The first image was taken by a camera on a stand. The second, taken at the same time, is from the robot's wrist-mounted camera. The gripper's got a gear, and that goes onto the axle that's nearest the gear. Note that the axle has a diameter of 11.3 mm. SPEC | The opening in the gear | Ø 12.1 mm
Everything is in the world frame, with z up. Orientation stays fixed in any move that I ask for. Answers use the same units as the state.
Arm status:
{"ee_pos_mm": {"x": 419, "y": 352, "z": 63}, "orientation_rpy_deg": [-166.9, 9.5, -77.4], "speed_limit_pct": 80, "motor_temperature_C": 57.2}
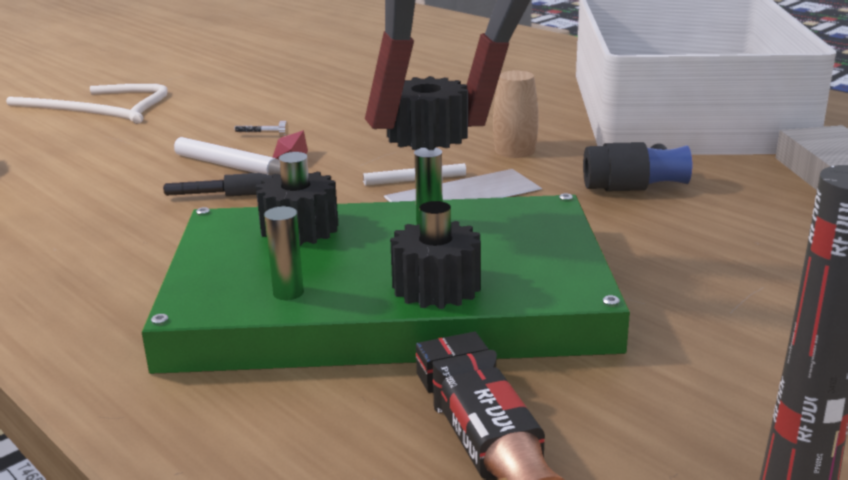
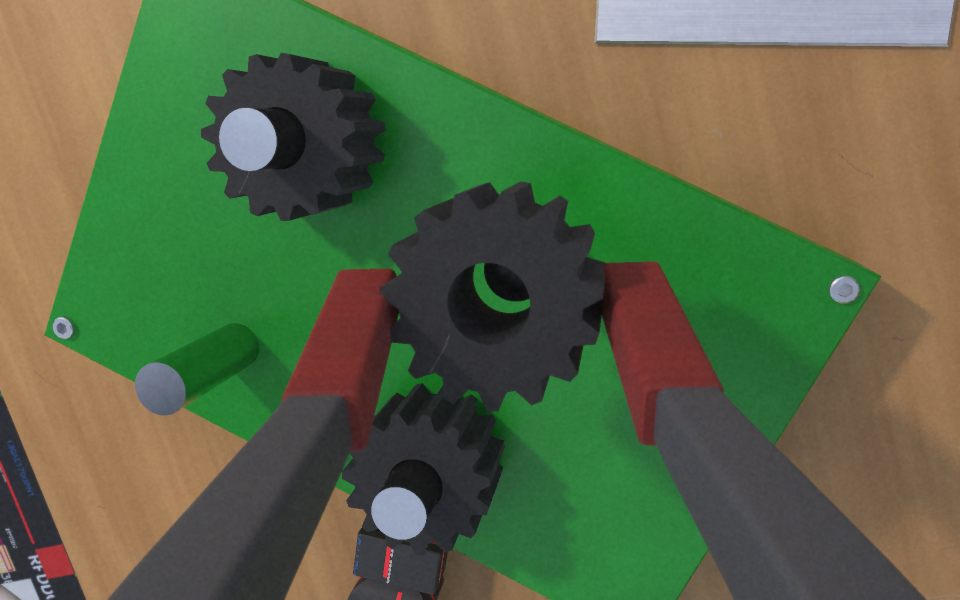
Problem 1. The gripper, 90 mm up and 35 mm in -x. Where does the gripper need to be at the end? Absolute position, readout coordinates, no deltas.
{"x": 384, "y": 352, "z": 153}
